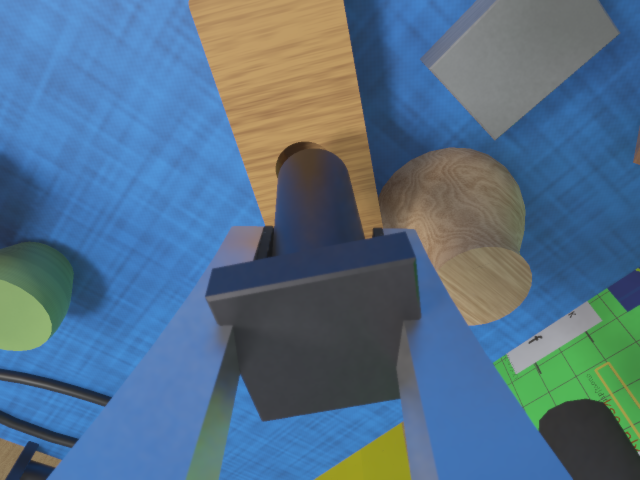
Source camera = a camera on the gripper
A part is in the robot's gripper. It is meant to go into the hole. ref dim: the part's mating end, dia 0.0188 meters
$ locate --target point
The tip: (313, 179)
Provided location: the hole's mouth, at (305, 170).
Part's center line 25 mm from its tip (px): (317, 229)
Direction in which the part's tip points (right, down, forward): [-0.05, -0.55, 0.83]
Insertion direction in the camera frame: [0.00, -0.55, 0.84]
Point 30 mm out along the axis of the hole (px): (302, 216)
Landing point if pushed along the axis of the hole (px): (314, 144)
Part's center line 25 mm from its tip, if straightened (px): (312, 229)

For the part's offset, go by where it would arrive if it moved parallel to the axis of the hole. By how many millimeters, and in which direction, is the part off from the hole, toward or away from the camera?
9 mm toward the camera

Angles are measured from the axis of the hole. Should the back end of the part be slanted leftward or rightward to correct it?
It should be slanted leftward.

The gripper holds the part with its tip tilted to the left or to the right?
The tip is tilted to the left.
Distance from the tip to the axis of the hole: 9 mm
